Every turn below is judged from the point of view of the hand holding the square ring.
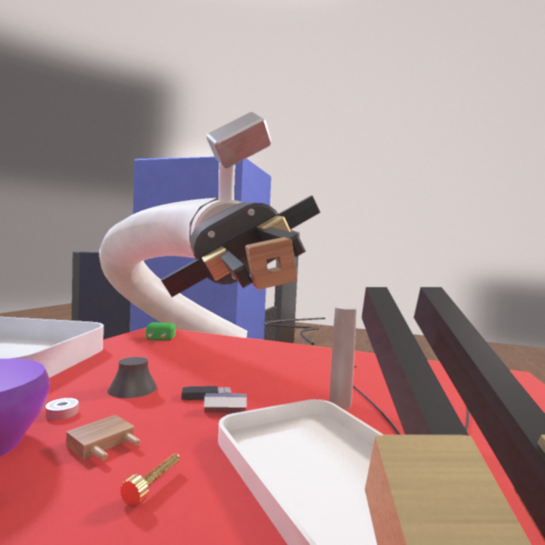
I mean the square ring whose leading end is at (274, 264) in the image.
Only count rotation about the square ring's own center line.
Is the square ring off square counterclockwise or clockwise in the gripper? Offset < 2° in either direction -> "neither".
counterclockwise
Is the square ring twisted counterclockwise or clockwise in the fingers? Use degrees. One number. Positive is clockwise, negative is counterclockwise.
-18
